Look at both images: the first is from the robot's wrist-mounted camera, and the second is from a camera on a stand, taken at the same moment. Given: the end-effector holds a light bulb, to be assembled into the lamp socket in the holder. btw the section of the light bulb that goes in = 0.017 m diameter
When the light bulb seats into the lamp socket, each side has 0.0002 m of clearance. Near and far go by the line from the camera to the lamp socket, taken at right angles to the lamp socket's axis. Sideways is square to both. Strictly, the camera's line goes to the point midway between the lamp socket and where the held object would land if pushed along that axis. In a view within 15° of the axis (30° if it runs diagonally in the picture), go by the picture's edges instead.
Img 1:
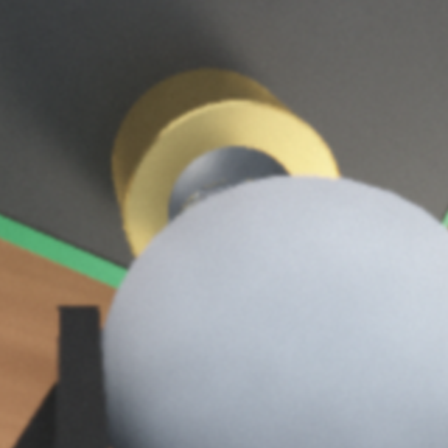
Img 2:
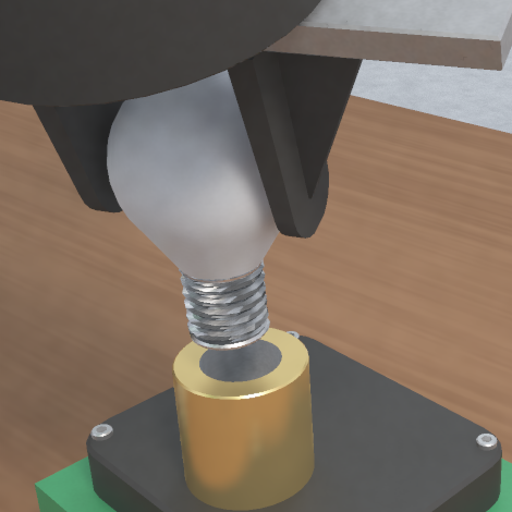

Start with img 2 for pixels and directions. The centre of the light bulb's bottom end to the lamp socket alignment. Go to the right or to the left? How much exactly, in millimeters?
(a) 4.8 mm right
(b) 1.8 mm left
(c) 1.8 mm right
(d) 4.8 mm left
c
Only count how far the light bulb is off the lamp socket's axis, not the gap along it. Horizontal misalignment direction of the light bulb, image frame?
left
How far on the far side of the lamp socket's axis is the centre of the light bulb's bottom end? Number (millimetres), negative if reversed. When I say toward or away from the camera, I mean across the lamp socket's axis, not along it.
-0.9
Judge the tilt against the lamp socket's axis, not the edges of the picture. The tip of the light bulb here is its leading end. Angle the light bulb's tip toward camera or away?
toward
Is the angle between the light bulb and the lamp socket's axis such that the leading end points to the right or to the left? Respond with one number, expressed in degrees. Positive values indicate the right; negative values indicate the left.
1
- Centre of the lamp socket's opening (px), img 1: (234, 211)
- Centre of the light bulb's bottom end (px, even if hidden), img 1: (234, 240)
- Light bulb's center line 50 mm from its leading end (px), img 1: (327, 438)
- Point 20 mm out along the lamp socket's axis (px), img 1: (262, 258)
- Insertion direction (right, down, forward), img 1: [-0.01, -0.35, 0.94]
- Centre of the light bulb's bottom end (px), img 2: (229, 330)
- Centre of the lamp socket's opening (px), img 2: (240, 359)
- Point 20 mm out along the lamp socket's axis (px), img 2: (233, 276)
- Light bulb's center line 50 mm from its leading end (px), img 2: (202, 103)
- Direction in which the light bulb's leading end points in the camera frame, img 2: [0.01, 0.89, 0.46]
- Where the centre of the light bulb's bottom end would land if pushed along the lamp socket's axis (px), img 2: (232, 362)
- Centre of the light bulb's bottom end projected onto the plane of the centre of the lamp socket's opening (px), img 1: (225, 223)
